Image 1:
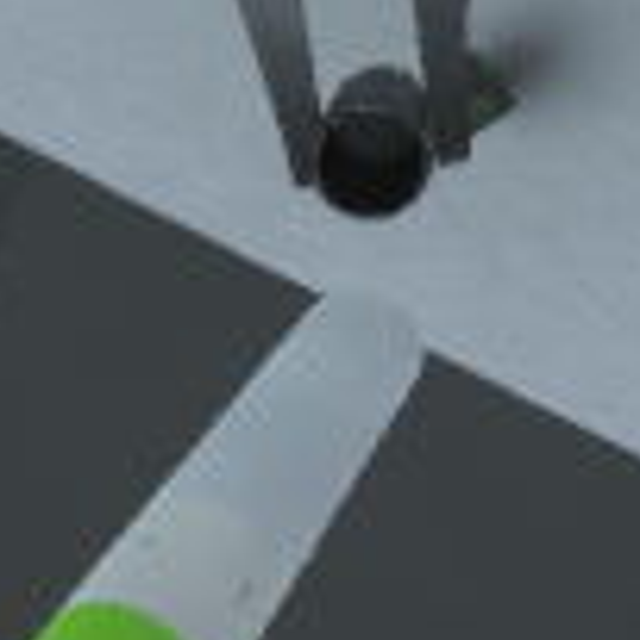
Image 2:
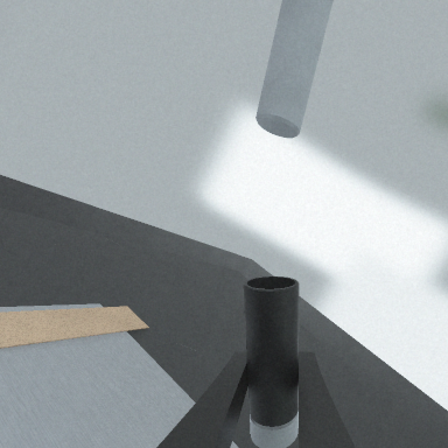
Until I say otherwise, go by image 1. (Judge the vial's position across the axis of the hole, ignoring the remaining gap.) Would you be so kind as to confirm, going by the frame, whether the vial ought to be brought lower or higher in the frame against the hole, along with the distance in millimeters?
Higher, 14.4 mm

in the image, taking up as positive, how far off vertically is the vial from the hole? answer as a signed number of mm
-14.4 mm

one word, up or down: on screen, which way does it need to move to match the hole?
up

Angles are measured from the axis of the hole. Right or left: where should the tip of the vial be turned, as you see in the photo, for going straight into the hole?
left

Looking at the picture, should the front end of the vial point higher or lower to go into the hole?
lower

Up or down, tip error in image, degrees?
Up 8°

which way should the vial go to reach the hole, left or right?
left
